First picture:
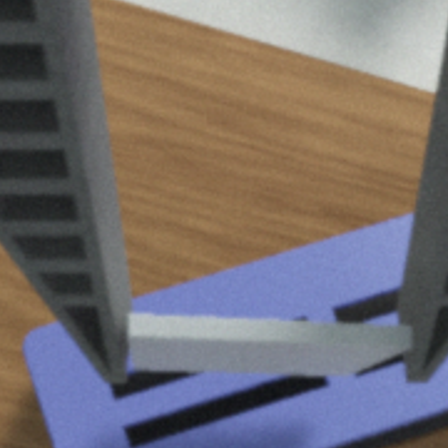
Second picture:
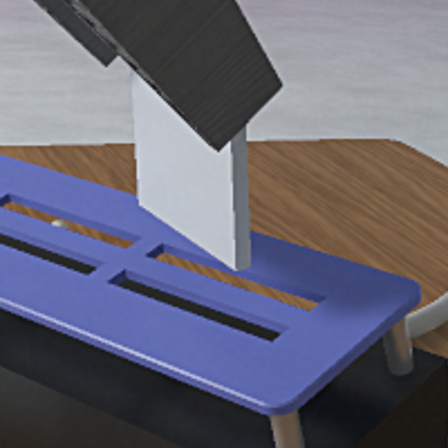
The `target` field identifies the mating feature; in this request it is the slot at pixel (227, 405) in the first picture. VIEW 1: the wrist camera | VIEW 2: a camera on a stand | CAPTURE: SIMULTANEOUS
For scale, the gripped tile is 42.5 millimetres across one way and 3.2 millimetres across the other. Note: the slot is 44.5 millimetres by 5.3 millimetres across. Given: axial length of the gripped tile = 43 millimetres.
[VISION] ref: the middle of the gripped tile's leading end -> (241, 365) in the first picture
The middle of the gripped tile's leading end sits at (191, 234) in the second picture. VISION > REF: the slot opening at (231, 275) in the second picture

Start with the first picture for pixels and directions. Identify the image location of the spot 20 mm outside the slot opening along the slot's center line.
(229, 377)
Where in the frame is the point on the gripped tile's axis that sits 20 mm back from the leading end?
(254, 351)
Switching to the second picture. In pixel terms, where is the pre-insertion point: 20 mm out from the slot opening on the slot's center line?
(213, 186)
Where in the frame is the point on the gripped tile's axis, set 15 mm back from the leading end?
(188, 161)
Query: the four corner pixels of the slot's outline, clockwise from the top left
(144, 255), (162, 243), (327, 297), (309, 311)
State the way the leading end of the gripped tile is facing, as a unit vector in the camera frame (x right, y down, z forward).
[0.03, 0.97, 0.24]
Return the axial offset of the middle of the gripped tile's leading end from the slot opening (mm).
10.6 mm
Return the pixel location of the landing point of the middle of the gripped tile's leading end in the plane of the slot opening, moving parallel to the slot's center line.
(201, 281)
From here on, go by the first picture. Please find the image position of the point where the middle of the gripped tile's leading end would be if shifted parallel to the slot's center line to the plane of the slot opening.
(239, 380)
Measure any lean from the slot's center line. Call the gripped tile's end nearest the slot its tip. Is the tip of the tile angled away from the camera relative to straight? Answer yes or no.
yes
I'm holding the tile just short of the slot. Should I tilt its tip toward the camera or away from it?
Toward the camera.
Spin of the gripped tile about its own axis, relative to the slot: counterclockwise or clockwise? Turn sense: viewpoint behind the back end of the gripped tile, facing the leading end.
clockwise
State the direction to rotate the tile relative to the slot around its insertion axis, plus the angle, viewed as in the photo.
counterclockwise, 19°
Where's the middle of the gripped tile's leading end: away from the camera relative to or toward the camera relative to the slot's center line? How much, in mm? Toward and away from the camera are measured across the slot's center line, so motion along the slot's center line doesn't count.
away, 5.6 mm
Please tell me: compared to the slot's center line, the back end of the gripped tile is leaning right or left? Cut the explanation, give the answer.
right
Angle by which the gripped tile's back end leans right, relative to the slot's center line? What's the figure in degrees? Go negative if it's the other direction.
5
